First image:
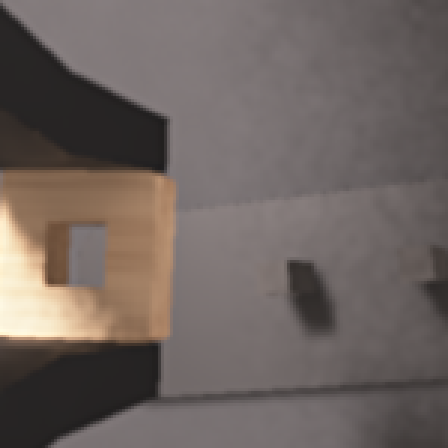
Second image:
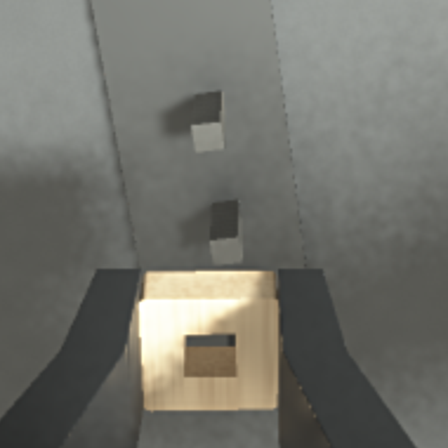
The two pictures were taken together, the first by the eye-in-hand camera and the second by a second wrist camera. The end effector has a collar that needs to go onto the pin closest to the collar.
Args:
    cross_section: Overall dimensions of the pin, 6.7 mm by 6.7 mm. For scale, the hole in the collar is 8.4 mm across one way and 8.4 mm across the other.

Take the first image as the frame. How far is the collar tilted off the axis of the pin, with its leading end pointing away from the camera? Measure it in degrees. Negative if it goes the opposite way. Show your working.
Leading end at (97, 256)
10 mm back along its center line: (66, 253)
If it were straight, that would be at (61, 254)
The difference has a component of 5.5 px towards the camera
At about 7.06 px/mm, that's 5.5 / 7.06 = 0.8 mm
Its back end leans asin(0.8 / 10) = 5° that way, so its leading end points away from the camera
Answer: 5
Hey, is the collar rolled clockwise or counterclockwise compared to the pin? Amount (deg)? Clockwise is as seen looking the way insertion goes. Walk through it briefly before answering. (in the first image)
Across its leading end, its midline runs from (94, 336) to (101, 177)
Matched to the pin, that would run from (104, 336) to (91, 177)
So it's rolled about 7° clockwise
Answer: Clockwise, 7°
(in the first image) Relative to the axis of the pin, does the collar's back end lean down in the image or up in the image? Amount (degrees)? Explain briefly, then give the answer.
Leading end at (97, 256)
10 mm back along its center line: (66, 253)
If it were straight, that would be at (61, 254)
The difference has a component of 1.0 px up in the image
At about 7.9 px/mm, that's 1.0 / 7.9 = 0.1 mm
Its back end leans asin(0.1 / 10) = 1° that way, so its leading end points down in the image
Answer: Up, 1°
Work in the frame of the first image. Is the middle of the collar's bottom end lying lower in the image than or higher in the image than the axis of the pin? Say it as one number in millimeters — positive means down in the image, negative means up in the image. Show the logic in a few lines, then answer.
Leading end at (97, 256), pin at (271, 277)
Gap along the axis ≈ 76.7 mm
Pushed straight on, it lands at (272, 264)
Its miss has a component of 13.0 px up in the image
Scale that way ≈ 4.93 px/mm
Offset = 13.0 / 4.93 = 2.6 mm
Answer: -2.6
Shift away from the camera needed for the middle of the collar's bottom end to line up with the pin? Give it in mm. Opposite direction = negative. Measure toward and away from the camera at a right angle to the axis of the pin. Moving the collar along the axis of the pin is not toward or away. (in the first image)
0.1
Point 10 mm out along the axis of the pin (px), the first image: (256, 277)
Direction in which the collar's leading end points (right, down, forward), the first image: [0.23, 0.03, 0.97]
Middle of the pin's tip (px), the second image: (207, 137)
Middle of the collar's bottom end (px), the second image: (210, 325)
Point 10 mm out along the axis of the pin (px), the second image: (206, 155)
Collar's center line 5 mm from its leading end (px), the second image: (210, 345)
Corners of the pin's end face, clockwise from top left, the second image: (191, 125), (220, 122), (224, 148), (195, 152)
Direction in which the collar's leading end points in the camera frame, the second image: [-0.02, -0.39, 0.92]
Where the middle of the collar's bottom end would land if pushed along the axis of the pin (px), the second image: (219, 137)
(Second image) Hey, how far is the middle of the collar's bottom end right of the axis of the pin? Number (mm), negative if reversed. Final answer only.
2.6
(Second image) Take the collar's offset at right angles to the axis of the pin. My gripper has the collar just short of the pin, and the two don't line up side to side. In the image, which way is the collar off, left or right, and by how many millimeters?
Right, 2.6 mm
